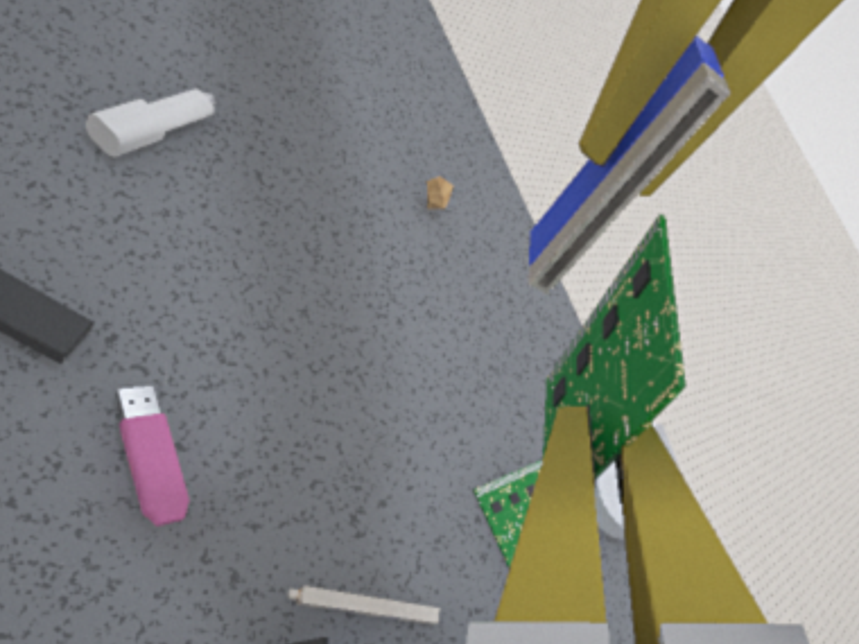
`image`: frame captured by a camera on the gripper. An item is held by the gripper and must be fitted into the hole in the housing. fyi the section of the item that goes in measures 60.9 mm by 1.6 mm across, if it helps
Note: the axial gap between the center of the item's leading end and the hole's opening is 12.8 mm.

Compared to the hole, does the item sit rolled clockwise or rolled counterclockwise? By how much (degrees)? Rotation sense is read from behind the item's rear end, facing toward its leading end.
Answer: Counterclockwise, 12°

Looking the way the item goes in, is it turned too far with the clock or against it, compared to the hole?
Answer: Against it

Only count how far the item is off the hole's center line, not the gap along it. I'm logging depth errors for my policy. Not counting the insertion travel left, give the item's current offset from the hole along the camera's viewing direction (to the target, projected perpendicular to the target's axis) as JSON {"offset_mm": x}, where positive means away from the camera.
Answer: {"offset_mm": 21.0}

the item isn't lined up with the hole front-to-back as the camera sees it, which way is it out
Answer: back, away from the camera

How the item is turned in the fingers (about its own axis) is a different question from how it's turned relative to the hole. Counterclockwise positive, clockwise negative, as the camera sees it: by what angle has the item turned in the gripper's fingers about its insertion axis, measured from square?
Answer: -24°

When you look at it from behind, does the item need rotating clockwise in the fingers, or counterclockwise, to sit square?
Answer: counterclockwise

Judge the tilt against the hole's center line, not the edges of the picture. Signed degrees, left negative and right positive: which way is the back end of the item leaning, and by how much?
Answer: -2°

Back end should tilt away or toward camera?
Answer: toward

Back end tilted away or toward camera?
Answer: away
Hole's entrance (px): (617, 200)
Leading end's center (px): (598, 307)
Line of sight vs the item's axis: 44°
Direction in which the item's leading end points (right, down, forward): [0.05, -0.78, 0.63]
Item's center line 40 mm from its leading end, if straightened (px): (606, 435)
